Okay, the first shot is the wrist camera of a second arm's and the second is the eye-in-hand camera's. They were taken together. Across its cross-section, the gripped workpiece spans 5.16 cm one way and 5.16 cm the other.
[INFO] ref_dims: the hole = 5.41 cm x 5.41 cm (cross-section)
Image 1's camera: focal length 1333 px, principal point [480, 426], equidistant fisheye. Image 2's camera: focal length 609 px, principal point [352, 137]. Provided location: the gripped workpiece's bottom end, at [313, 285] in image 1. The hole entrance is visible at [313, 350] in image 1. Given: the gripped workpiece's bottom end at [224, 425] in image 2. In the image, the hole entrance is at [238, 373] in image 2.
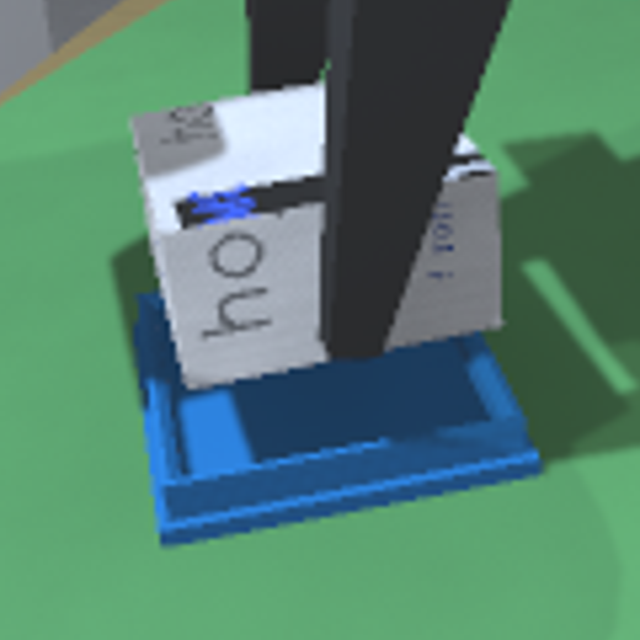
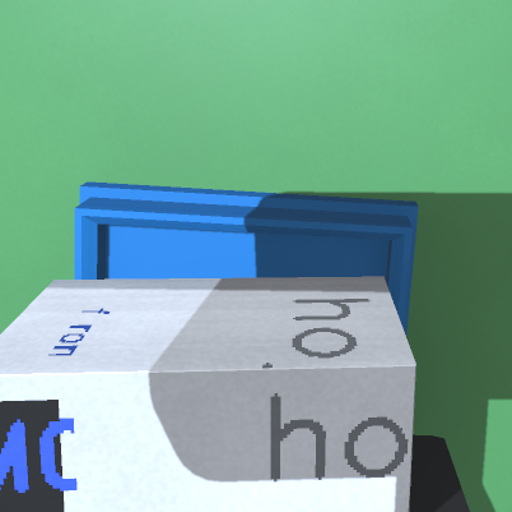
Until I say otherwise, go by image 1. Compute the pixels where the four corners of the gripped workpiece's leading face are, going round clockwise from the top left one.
[151, 250], [415, 201], [502, 326], [187, 390]
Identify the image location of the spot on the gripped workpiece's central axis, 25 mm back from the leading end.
[299, 152]
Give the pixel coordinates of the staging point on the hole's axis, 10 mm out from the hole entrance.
[308, 303]
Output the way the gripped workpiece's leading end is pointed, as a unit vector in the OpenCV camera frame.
[0.03, 0.82, 0.57]
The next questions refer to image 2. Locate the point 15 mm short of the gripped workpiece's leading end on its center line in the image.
[212, 491]
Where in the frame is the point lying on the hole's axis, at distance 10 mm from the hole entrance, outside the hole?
[230, 405]
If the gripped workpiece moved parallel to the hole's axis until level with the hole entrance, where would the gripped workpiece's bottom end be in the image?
[236, 379]
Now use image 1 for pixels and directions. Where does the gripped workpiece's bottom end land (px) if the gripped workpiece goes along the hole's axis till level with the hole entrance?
[320, 350]
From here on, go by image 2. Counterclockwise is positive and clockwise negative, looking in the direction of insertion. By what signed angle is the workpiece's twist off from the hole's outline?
+3°
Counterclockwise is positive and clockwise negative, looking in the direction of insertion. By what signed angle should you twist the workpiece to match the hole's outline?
-3°
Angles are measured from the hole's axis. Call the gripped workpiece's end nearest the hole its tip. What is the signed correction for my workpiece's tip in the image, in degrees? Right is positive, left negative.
3°
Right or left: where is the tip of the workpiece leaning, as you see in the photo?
left
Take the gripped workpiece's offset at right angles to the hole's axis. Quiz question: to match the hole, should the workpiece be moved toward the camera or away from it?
Toward it
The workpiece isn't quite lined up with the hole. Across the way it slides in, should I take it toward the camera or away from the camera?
toward
